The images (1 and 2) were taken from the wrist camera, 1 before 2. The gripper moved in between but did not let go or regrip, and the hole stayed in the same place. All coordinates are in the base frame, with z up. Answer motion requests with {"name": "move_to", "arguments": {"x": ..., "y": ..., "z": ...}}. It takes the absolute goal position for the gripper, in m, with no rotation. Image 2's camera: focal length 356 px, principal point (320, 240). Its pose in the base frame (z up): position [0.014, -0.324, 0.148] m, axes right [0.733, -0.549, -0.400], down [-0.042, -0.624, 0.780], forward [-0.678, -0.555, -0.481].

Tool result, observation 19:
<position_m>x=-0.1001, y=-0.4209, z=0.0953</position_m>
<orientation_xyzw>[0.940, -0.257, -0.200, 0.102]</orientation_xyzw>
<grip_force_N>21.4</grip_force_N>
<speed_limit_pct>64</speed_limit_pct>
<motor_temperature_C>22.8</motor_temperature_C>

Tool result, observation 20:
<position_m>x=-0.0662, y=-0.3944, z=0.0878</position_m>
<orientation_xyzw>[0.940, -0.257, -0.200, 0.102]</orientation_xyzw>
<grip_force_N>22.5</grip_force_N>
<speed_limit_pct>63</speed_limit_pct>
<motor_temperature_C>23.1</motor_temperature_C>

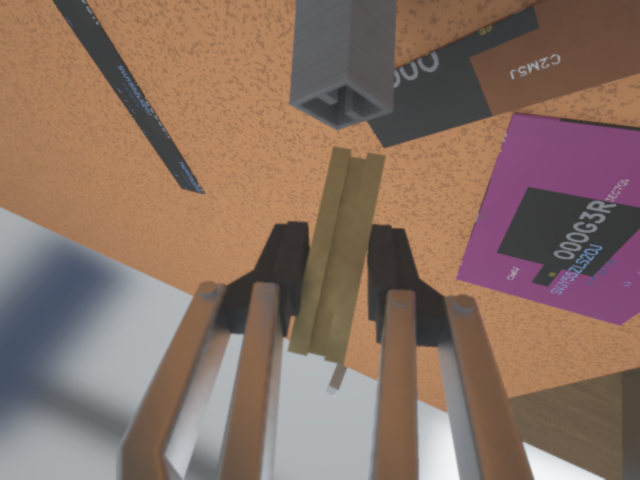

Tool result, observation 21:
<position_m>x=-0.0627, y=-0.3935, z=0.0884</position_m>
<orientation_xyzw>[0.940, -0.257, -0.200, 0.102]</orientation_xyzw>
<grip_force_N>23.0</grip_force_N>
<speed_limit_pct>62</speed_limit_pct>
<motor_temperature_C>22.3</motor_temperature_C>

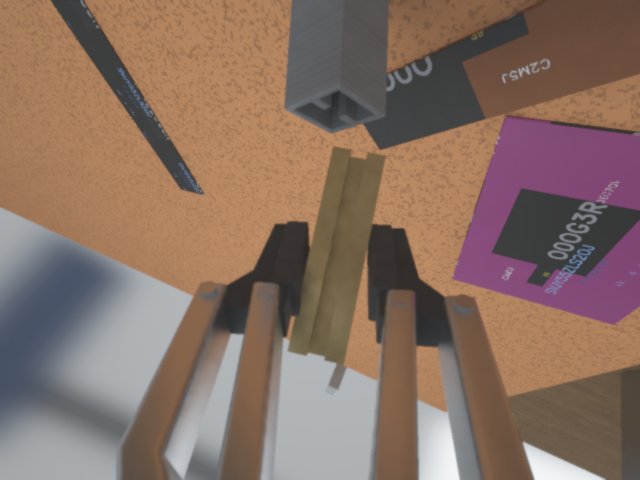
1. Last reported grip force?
23.0 N
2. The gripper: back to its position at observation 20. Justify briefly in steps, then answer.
Now at x=-0.0627, y=-0.3935, z=0.0884
Move by x=-0.0035, y=-0.0009, z=-0.0006
x: -0.0627 - 0.0035 = -0.0662
y: -0.3935 - 0.0009 = -0.3944
z: 0.0884 - 0.0006 = 0.0878
=> {"name": "move_to", "arguments": {"x": -0.0662, "y": -0.3944, "z": 0.0878}}
